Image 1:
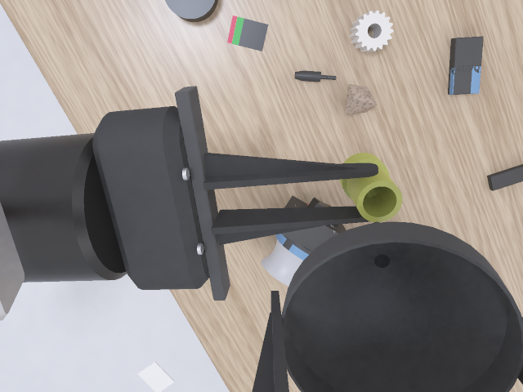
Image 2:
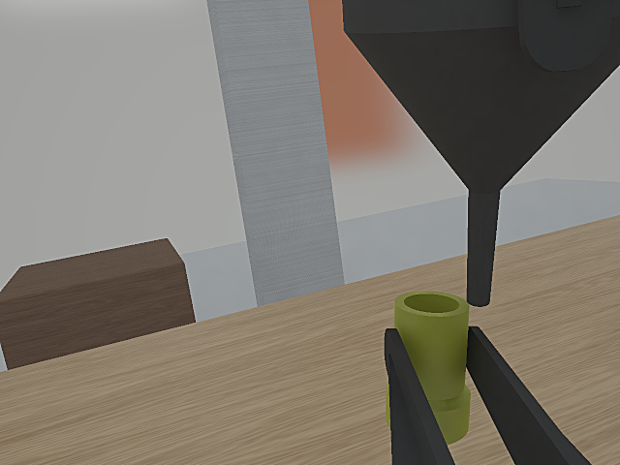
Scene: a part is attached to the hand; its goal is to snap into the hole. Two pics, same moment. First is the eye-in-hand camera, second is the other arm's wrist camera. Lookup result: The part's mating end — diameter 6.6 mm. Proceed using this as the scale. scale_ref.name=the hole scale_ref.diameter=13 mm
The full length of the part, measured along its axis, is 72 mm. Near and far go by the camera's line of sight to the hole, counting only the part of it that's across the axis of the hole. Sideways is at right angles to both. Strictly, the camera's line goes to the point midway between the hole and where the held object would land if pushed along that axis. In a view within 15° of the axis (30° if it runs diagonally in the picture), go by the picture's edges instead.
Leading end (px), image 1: (376, 228)
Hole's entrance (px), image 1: (379, 202)
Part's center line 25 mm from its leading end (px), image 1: (381, 257)
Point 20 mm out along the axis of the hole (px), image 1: (395, 225)
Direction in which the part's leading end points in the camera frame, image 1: [0.18, -0.33, 0.93]
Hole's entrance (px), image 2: (431, 302)
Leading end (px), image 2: (478, 301)
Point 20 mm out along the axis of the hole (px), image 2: (434, 220)
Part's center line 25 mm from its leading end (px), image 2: (483, 201)
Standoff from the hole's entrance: 1 mm
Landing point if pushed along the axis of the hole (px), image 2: (477, 303)
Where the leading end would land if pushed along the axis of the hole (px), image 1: (376, 227)
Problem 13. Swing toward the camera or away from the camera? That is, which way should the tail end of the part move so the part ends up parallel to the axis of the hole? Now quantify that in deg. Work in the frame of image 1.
9 degrees away
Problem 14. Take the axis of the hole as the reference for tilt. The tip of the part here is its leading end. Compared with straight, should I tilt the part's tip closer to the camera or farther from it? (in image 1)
Closer to the camera.
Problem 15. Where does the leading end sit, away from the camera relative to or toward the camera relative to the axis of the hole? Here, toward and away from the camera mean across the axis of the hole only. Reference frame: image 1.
Away
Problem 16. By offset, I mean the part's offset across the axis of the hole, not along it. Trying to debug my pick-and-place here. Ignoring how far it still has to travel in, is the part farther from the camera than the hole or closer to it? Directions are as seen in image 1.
Farther
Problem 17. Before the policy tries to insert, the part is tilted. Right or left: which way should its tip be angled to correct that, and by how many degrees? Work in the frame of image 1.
Left, 8 degrees
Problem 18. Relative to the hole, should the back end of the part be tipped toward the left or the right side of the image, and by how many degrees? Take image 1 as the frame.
Toward the right side, 8 degrees
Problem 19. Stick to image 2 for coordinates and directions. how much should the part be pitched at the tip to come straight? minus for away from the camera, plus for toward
+12°
